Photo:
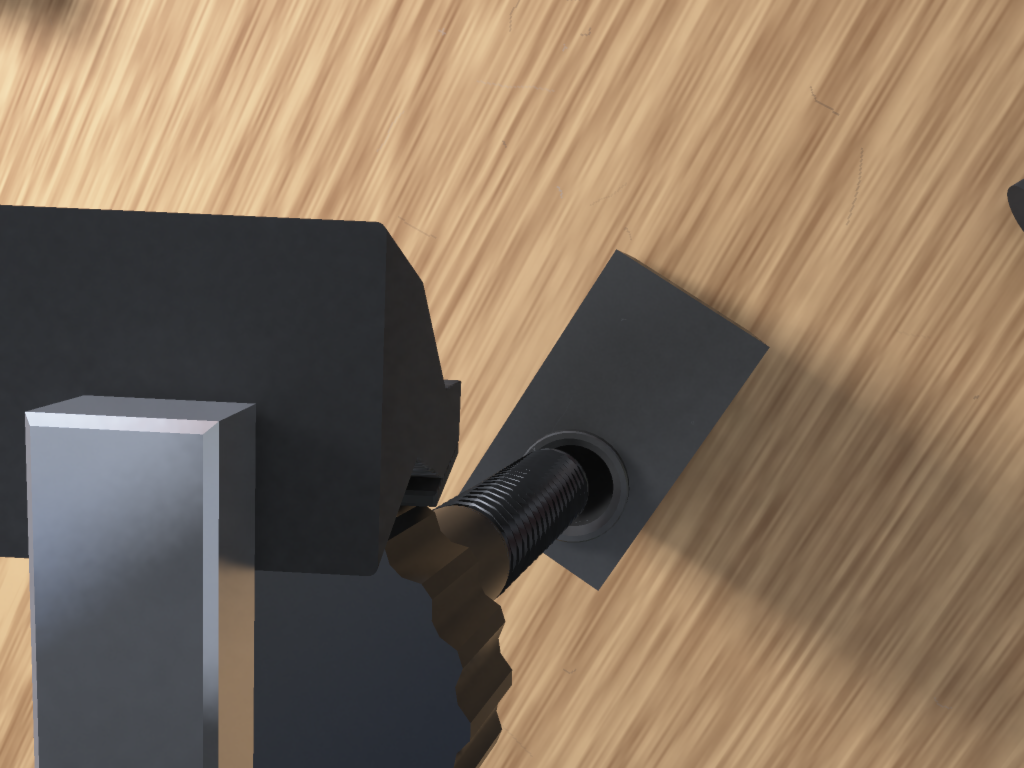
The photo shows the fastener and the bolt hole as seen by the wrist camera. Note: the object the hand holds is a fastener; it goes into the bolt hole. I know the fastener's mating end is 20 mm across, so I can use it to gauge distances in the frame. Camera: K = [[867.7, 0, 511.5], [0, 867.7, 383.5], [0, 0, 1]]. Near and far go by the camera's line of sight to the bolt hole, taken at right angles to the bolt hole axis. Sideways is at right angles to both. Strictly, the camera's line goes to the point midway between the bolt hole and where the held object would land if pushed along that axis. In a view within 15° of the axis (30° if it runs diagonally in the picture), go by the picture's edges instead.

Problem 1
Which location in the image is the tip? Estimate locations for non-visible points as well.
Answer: (550, 486)
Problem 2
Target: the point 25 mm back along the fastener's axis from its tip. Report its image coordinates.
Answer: (518, 512)
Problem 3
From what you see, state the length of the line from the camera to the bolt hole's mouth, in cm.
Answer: 22.1 cm
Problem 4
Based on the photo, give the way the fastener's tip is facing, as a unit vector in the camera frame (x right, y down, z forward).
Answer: [0.32, -0.11, 0.94]
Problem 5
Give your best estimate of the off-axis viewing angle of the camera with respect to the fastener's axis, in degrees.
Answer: 20.9
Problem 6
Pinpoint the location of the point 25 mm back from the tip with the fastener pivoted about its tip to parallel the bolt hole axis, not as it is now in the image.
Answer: (533, 513)
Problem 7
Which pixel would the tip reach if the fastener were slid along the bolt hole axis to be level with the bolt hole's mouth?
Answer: (556, 478)
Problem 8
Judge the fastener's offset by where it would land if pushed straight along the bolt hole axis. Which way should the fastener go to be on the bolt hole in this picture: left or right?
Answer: right
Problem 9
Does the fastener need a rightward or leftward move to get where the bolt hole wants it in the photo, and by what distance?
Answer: Rightward, 4.3 mm
